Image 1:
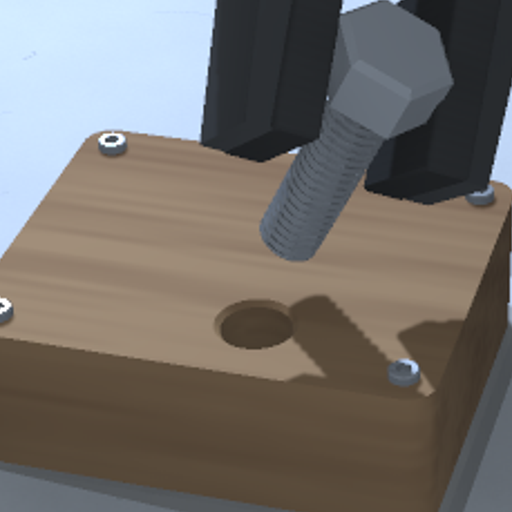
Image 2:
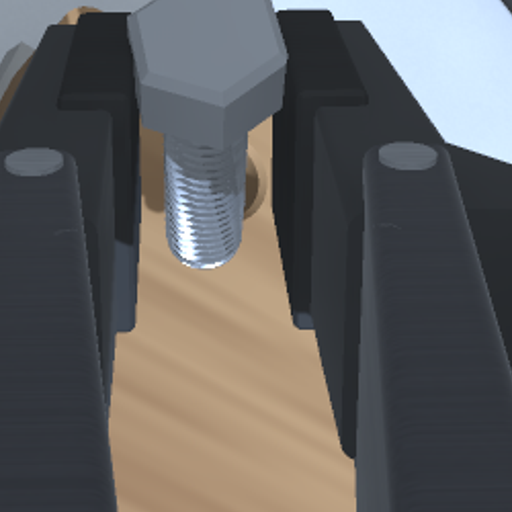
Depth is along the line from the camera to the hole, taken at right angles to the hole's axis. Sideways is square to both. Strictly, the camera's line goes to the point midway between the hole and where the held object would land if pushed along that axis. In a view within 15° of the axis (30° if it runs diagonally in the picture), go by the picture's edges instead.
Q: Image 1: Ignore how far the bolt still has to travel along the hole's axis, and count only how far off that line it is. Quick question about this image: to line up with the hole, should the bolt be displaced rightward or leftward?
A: It should be displaced leftward.
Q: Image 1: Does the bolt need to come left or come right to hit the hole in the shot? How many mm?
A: Left, 5.8 mm
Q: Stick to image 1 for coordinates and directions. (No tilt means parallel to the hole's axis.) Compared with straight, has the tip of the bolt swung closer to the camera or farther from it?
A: farther
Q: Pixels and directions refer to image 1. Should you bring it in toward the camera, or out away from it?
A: In toward the camera
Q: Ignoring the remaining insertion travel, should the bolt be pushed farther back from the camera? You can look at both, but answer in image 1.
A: No.
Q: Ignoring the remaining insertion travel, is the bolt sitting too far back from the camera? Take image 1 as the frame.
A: Yes.
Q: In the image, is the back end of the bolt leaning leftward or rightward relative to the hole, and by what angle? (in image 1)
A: Rightward, 23°
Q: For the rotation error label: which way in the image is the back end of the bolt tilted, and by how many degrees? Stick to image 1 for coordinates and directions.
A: Right, 23°
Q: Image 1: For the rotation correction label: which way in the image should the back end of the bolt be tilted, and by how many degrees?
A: Left, 23°
